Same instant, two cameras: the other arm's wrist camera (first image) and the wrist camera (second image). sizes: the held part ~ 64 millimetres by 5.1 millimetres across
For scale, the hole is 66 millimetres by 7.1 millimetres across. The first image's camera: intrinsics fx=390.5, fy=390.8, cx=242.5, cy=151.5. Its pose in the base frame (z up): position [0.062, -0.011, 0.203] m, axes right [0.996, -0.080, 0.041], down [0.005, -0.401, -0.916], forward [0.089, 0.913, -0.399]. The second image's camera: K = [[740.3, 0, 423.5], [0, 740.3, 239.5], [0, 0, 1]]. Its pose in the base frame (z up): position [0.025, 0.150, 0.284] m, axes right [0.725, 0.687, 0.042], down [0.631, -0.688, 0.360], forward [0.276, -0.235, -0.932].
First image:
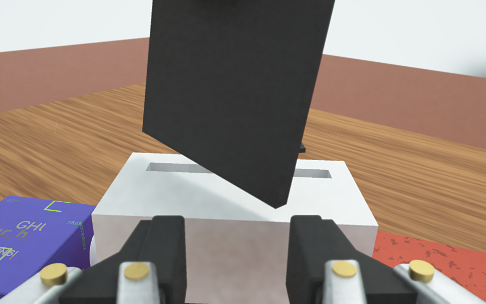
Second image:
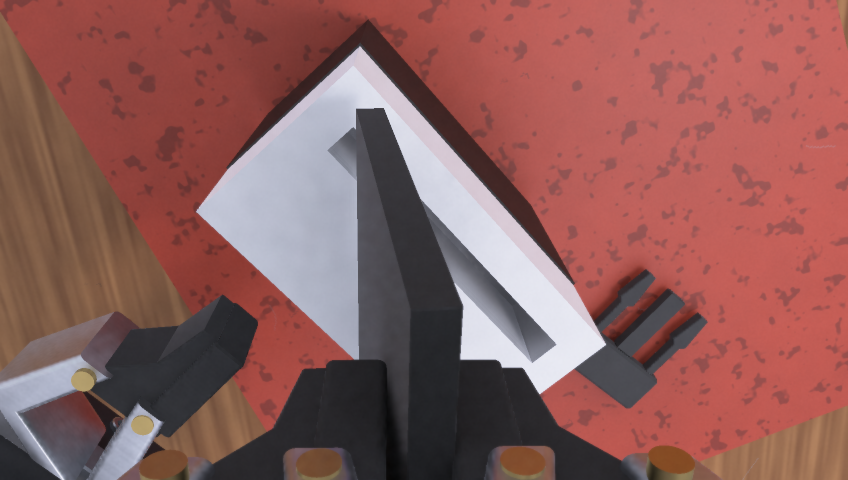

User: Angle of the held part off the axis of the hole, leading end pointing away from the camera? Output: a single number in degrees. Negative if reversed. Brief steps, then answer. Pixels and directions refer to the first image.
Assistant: If it were straight, the held part would be seen about 65° from end-on
It's seen about 66° from end-on
Its rear end leans 66 - 65 = 1° away from the camera, so its leading end points toward the camera
So: -1
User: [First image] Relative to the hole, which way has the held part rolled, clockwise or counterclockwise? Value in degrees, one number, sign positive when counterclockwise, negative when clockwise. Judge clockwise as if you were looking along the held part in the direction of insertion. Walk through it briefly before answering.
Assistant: Across its leading end, its midline runs from (147, 131) to (281, 207)
Matched to the hole, that would run from (105, 147) to (300, 178)
So it's rolled about 43° clockwise
So: -43
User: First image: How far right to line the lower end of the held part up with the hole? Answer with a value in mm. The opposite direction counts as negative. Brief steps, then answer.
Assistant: Leading end at (204, 163), hole at (239, 170)
Gap along the axis ≈ 7.7 mm
Pushed straight in, it lands at (204, 184)
Its miss has a component of 34.3 px left
Scale that way ≈ 2.88 px/mm
Offset = 34.3 / 2.88 = 11.9 mm
So: 11.9
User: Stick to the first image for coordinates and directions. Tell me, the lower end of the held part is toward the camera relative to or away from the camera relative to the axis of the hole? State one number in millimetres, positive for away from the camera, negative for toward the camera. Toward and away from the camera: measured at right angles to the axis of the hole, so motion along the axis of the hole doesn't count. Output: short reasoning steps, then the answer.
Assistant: The first image: leading end at (204, 163), hole at (239, 170)
The second image: leading end at (370, 265), hole at (448, 253)
Let g be the gap along the axis, d the offset away from the first image's camera, and s the offset to the right in the first image
s ≈ -11.9 mm
In the first image it looks 1.7 mm out along the axis: 0.9 g + 0.44 d + 0.02 s = 1.7
In the second image it looks -15.8 mm across the axis (right is positive): 0.84 d + 0.55 s = -15.8
Solving: g = 7.5 mm, d = -11.0 mm
So: -11.0
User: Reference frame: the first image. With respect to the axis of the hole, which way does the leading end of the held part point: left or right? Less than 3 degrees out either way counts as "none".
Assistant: Left
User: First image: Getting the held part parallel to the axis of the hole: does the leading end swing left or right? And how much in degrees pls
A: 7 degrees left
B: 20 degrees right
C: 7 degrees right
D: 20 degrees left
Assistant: C
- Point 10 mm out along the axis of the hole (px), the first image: (240, 144)
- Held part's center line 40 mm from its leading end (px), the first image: (222, 37)
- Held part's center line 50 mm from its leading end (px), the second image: (402, 426)
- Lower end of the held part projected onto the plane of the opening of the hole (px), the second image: (371, 250)
